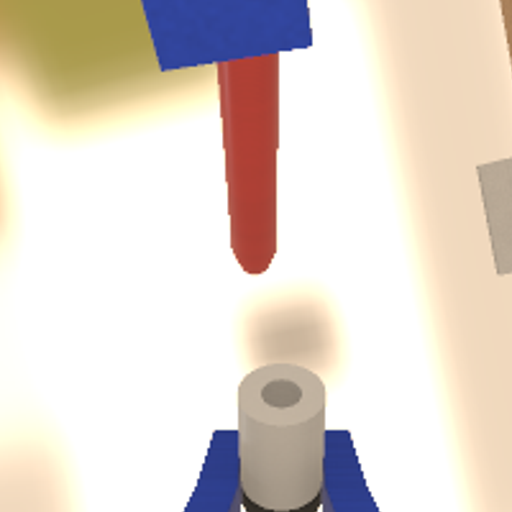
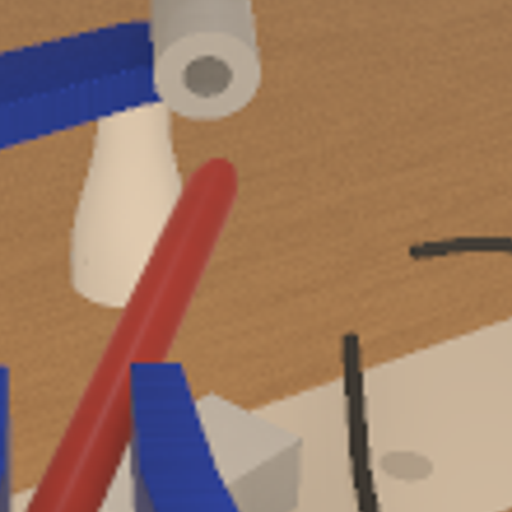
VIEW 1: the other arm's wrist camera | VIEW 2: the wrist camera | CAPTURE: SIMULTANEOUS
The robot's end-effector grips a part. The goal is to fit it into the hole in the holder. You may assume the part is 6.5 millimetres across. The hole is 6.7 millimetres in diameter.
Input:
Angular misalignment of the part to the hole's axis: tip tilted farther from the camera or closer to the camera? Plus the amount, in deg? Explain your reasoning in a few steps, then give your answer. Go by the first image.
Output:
If it were straight, the part would be seen about 55° from end-on
It's seen about 36° from end-on
Its tail end leans 55 - 36 = 19° closer to the camera, so its tip points farther from the camera
=> Farther, 19°
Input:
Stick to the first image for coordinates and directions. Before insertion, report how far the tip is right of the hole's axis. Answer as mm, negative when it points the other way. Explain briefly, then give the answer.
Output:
Tip at (255, 262), hole at (281, 393)
Gap along the axis ≈ 26.0 mm
Pushed straight in, it lands at (258, 393)
Its miss has a component of 23.1 px left
Scale that way ≈ 6.11 px/mm
Offset = 23.1 / 6.11 = 3.8 mm
=> -3.8
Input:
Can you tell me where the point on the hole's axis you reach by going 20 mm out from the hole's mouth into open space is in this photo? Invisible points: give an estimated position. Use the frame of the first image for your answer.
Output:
(281, 295)
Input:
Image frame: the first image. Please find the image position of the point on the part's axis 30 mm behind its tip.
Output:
(249, 102)
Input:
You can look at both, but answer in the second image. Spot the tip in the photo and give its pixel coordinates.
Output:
(219, 172)
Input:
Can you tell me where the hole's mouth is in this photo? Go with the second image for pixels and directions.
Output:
(207, 76)
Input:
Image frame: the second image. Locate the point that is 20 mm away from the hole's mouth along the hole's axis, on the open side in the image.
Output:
(216, 166)
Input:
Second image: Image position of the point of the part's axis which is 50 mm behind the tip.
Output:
(82, 469)
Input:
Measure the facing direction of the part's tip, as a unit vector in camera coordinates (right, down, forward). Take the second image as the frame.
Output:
[0.33, -0.62, 0.71]
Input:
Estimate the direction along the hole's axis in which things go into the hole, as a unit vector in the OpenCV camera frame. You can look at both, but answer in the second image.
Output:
[0.00, -0.65, 0.76]
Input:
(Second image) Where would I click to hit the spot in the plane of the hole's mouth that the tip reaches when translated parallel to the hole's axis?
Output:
(208, 53)
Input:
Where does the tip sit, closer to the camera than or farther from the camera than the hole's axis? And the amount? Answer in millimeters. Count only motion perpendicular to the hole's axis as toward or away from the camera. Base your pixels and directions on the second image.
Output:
Closer, 3.8 mm
